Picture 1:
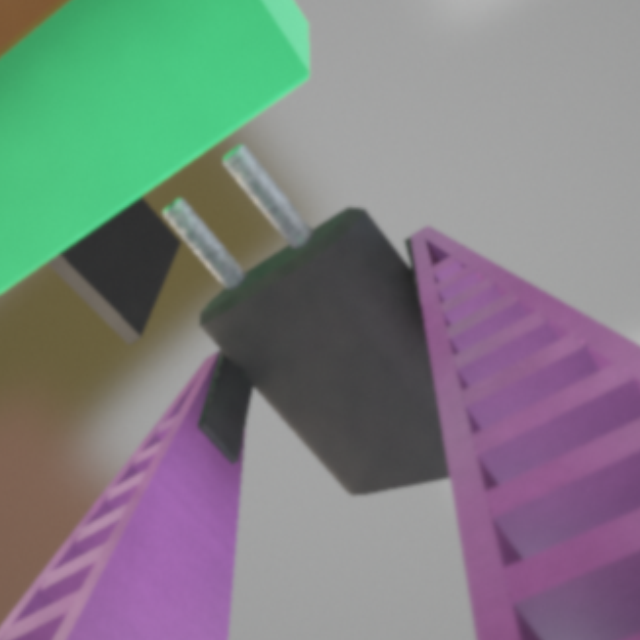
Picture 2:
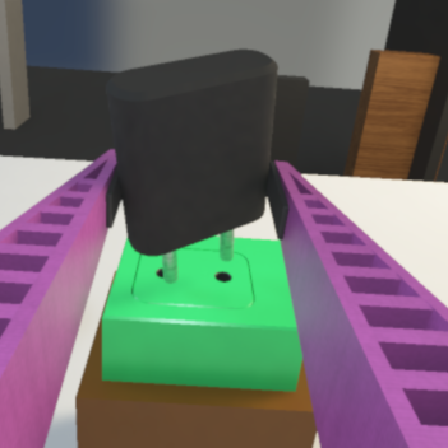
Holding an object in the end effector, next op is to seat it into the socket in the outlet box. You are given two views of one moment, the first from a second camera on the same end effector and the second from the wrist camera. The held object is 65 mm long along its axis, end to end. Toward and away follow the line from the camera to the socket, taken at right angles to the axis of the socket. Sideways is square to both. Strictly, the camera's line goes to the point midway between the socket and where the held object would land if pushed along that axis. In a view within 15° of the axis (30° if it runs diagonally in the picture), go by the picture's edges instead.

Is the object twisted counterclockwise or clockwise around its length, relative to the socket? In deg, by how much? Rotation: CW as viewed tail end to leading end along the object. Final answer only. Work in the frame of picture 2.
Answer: Counterclockwise, 27°

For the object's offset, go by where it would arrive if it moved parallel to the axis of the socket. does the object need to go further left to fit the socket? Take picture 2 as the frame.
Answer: yes

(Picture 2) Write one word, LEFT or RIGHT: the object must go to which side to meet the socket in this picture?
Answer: LEFT

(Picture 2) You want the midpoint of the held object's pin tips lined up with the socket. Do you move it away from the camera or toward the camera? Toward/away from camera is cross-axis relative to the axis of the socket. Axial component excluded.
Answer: Away

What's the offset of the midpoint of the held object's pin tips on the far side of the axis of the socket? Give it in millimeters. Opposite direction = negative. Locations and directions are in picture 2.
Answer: -4.4

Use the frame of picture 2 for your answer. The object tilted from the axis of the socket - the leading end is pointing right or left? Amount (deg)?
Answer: Right, 4°

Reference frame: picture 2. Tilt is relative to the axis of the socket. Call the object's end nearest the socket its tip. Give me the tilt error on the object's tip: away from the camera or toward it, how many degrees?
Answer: Away from the camera, 12°

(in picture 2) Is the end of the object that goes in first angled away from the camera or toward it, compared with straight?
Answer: away

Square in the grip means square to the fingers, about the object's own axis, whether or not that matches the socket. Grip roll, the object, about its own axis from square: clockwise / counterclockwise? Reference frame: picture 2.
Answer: Counterclockwise

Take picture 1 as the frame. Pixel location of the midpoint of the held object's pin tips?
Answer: (199, 179)

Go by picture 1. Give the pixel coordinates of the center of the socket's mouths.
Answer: (186, 137)

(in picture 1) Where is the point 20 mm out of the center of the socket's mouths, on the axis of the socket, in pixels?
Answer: (259, 228)

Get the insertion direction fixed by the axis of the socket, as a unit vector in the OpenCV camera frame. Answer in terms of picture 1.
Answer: [-0.55, -0.72, -0.43]

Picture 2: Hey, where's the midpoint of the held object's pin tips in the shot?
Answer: (199, 268)

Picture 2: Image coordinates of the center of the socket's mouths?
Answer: (193, 274)

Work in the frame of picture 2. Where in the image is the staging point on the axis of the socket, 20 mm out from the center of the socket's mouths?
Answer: (198, 220)

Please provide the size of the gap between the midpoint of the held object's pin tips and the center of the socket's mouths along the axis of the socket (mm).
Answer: 6.0 mm

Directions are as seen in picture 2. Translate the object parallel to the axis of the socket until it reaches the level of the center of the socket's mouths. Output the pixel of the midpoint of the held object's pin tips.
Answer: (198, 283)

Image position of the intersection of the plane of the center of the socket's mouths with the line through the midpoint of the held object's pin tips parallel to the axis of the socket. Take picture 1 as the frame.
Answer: (175, 150)
